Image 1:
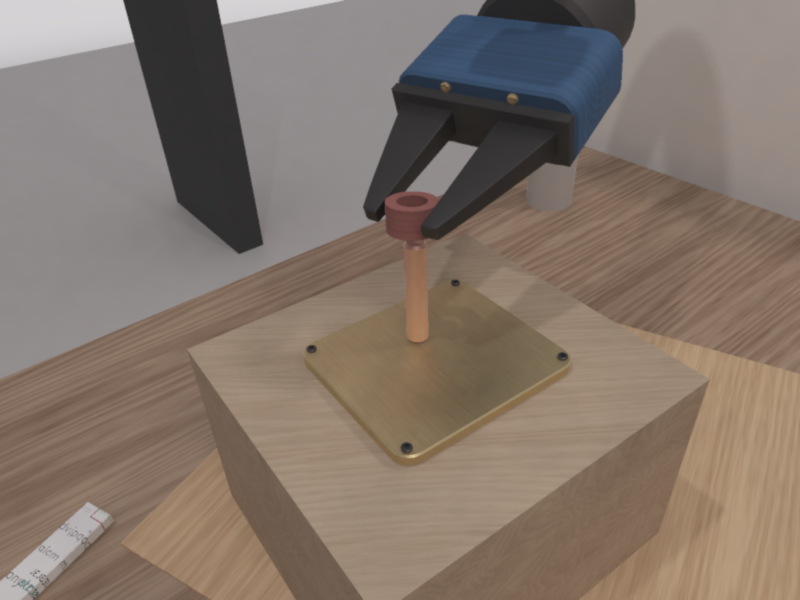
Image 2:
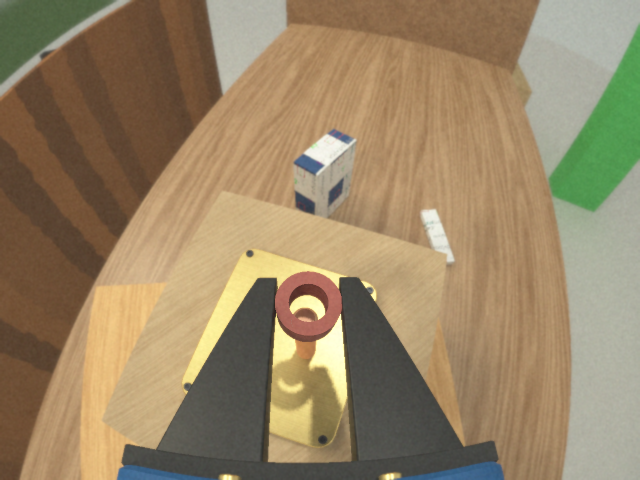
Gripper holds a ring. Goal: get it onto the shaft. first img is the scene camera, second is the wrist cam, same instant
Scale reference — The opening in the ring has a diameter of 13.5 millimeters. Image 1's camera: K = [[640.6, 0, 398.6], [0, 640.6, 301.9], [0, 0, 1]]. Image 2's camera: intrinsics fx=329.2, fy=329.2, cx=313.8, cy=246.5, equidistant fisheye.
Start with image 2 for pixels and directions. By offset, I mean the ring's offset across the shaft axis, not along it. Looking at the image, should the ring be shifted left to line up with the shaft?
Yes
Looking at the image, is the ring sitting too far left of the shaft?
No
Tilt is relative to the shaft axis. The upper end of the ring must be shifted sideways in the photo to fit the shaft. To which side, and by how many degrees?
Left, 3°
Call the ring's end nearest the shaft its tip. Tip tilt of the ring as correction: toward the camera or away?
As correction, the tip should be tilted 5° toward the camera.
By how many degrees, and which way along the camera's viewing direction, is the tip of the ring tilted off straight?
5° away from the camera
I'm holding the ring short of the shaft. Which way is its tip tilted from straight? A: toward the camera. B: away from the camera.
B
